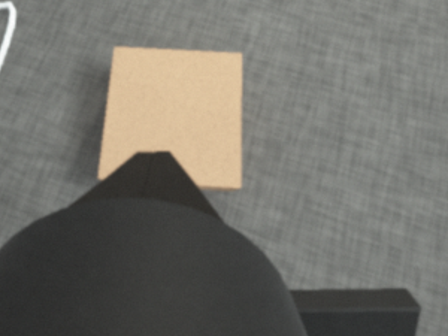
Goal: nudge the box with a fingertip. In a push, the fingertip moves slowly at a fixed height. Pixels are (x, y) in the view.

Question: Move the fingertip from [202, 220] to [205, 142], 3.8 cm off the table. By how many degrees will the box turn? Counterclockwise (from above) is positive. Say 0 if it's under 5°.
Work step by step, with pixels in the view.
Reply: In the view, it goes mostly up.
The center of mass is at [173, 120]. Projected to the push's height, it's at [173, 115].
The push's line passes right of the center of mass.
Pushing up, right of the center of mass, turns it counterclockwise.
Answer: 15
